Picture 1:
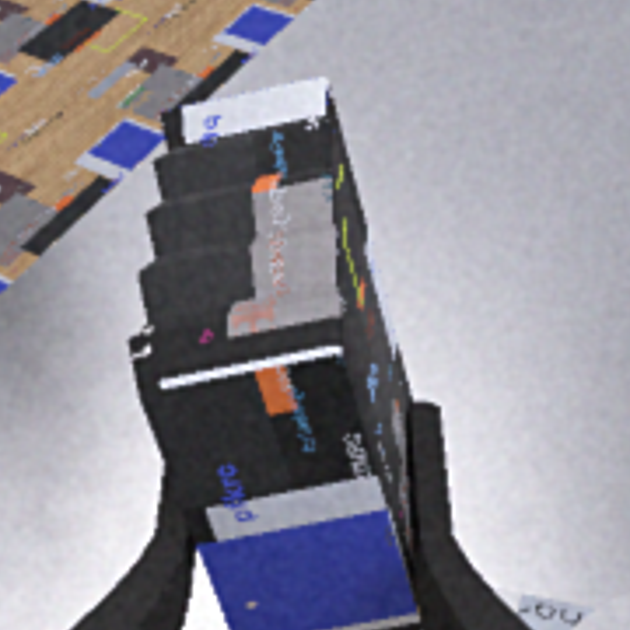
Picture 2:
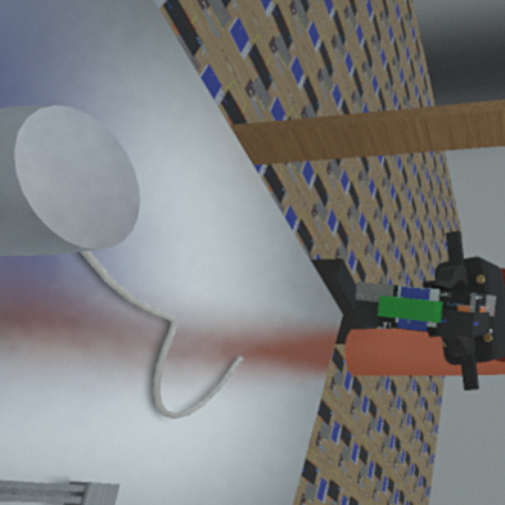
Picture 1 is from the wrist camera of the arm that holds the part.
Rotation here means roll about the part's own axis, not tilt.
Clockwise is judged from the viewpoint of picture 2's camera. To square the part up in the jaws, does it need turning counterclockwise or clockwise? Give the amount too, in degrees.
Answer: counterclockwise, 13.5 degrees
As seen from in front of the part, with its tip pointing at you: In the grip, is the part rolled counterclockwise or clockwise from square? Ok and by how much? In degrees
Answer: clockwise, 13.5 degrees
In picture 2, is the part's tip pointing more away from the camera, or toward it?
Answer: toward
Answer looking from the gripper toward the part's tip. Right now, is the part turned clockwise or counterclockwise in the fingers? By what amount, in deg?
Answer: counterclockwise, 13.5 degrees
